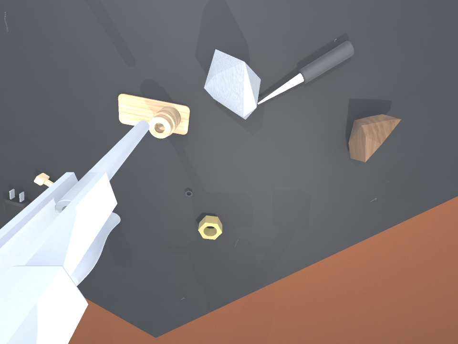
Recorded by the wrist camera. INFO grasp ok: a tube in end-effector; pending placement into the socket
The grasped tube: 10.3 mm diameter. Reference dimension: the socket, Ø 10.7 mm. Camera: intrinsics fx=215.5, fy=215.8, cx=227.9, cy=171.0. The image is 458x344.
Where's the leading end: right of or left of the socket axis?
left

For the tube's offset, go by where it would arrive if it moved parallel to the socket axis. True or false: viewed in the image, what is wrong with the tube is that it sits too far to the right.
False

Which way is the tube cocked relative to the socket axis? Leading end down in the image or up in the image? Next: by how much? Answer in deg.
0°

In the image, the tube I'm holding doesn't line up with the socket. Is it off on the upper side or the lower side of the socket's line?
upper

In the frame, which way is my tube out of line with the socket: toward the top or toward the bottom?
top

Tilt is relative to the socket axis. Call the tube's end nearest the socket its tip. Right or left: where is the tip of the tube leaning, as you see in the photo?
left
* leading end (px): x=143, y=126
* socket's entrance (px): x=159, y=128
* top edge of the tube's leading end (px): x=142, y=120
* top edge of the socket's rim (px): x=158, y=122

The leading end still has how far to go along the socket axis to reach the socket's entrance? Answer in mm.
Hard to tell at this size: about 20 to 44 mm. A closer look would settle it.
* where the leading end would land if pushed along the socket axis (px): x=153, y=118
